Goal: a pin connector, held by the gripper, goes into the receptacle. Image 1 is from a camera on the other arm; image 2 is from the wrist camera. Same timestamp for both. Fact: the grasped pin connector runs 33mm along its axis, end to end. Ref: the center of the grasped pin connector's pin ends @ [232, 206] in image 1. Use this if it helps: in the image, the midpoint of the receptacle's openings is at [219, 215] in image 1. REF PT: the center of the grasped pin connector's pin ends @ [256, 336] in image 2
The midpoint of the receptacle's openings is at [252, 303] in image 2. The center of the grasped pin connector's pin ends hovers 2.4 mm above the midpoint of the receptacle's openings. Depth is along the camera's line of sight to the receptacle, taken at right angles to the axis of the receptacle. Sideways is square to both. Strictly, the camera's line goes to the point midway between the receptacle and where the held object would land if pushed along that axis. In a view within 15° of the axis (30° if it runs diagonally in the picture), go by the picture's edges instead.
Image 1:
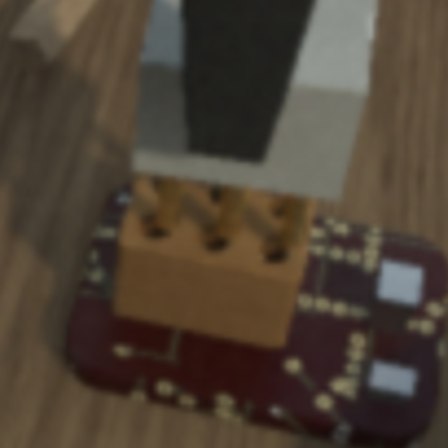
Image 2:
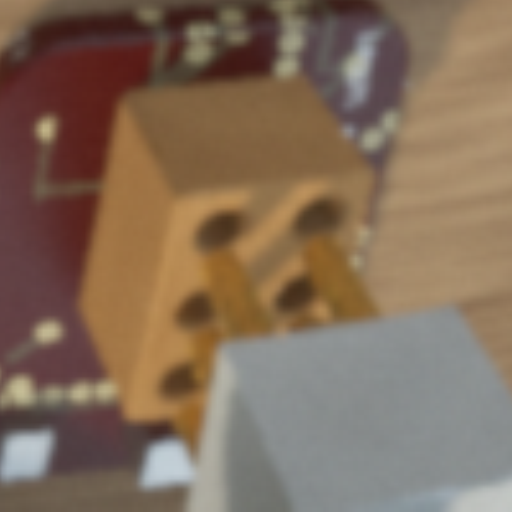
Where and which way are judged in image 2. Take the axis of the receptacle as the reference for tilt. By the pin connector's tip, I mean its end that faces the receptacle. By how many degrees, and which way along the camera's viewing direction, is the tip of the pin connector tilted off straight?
3° away from the camera
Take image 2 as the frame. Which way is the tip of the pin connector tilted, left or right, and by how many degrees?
Right, 2 degrees
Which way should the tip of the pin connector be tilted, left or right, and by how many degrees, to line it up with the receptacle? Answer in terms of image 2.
Left, 2 degrees
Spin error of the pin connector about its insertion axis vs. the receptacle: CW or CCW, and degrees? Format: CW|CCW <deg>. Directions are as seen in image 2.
CCW 3
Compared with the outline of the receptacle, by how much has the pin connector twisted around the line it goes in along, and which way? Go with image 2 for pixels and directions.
Anticlockwise, 3°.
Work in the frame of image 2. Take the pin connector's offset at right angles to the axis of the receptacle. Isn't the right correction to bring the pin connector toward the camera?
Yes
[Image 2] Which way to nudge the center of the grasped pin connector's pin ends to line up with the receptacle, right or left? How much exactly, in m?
Right, 0.0009 m
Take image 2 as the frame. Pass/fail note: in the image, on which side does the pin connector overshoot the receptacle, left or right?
Left
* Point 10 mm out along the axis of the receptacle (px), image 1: [228, 163]
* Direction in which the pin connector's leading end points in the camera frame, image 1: [-0.01, 0.54, 0.84]
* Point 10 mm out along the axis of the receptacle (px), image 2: [295, 381]
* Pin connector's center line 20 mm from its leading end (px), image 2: [333, 499]
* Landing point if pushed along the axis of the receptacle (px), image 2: [246, 318]
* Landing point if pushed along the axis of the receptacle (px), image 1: [230, 218]
